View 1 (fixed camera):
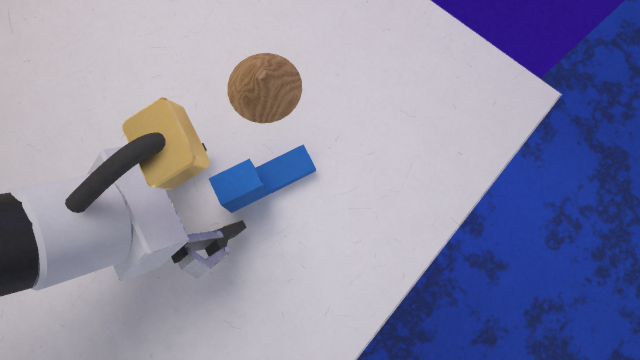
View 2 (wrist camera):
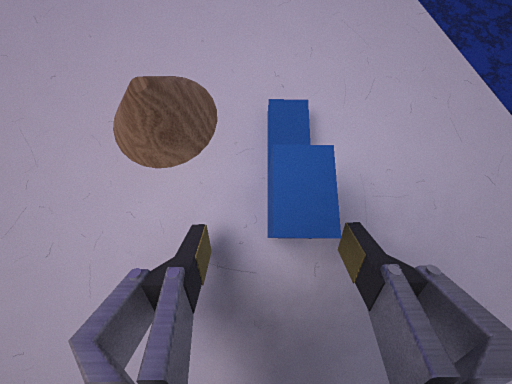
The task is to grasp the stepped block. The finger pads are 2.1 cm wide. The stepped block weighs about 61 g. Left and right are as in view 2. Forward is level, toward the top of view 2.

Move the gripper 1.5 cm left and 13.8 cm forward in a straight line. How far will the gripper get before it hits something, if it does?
About 5.7 cm
